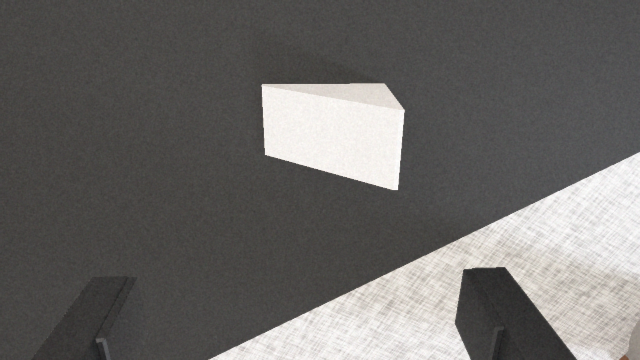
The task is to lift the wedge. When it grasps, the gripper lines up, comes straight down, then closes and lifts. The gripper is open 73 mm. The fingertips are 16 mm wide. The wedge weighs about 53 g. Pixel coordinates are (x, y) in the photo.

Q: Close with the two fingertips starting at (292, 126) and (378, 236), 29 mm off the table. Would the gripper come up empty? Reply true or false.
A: true
